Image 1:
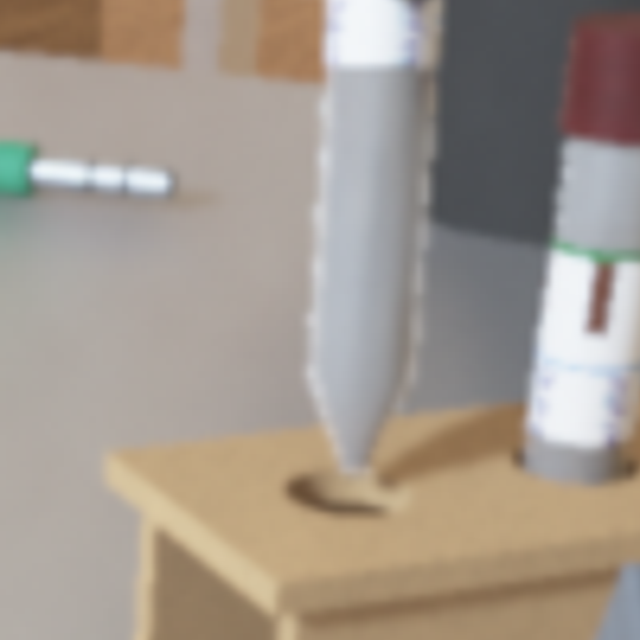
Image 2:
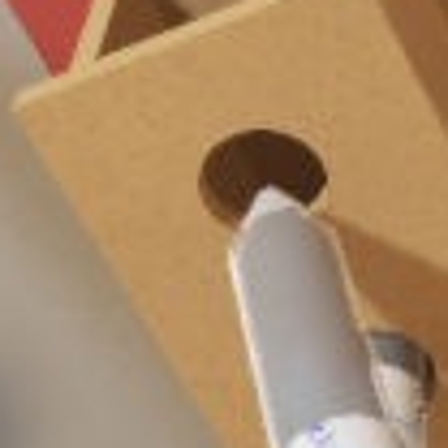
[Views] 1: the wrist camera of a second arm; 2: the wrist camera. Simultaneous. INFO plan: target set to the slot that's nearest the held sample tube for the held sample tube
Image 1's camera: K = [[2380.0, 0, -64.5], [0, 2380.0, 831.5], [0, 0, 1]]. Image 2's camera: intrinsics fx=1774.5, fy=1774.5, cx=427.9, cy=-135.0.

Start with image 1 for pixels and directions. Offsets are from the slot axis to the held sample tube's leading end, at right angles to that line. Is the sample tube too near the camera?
No
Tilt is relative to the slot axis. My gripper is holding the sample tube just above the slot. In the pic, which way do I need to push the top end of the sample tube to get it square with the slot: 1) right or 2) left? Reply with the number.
1
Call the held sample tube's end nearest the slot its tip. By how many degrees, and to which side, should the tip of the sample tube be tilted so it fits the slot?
2° to the left
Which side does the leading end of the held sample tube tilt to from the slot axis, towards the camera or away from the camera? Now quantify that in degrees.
Towards, 13 deg
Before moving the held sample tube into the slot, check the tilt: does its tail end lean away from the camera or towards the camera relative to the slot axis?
Away
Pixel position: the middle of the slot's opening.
(348, 492)
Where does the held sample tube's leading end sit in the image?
(355, 474)
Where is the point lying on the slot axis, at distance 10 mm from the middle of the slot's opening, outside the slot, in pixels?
(358, 392)
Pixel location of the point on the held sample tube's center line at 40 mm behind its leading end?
(383, 38)
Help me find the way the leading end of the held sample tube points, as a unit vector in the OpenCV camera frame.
[-0.02, 0.96, 0.27]
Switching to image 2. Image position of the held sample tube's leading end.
(269, 199)
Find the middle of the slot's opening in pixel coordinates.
(263, 184)
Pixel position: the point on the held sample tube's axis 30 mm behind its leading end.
(325, 405)
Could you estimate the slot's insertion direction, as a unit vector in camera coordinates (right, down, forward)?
[-0.01, -0.40, 0.91]
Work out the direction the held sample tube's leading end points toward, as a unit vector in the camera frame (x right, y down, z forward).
[-0.23, -0.39, 0.89]
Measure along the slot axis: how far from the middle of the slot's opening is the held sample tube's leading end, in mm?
2 mm
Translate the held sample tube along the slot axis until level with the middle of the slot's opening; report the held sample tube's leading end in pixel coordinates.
(271, 189)
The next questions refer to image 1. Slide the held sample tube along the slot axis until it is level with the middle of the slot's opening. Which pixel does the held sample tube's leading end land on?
(353, 490)
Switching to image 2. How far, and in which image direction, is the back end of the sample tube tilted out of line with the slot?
13° to the right
